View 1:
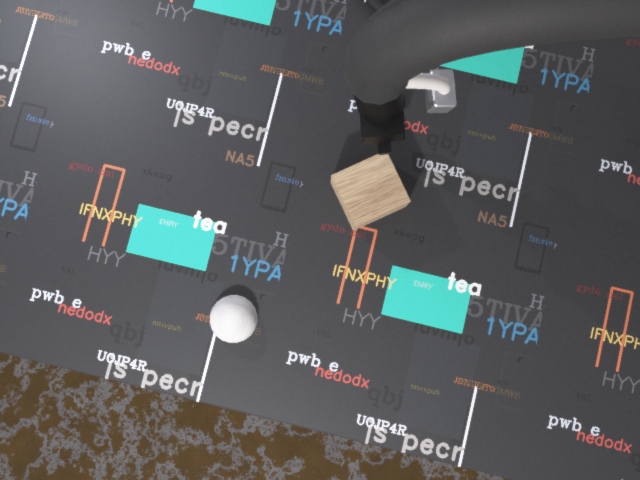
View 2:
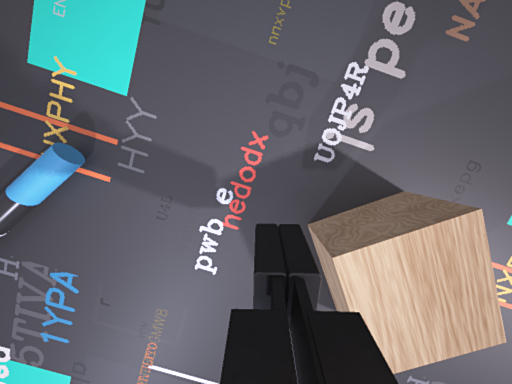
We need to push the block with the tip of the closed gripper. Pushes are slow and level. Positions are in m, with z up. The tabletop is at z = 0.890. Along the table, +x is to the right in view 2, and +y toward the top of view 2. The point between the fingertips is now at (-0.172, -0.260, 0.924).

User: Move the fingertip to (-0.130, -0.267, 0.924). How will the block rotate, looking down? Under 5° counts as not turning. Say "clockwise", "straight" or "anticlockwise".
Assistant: clockwise
